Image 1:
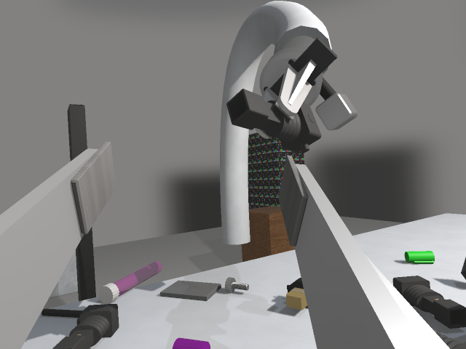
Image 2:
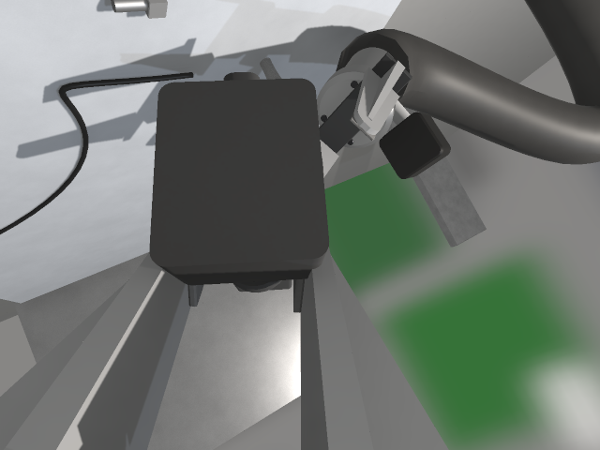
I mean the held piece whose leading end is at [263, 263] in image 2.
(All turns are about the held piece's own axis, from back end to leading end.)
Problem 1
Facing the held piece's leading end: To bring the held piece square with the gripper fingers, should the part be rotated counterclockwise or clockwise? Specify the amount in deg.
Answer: 7° counterclockwise
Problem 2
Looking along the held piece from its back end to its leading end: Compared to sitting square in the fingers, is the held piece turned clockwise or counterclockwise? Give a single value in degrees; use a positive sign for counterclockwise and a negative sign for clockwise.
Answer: +7
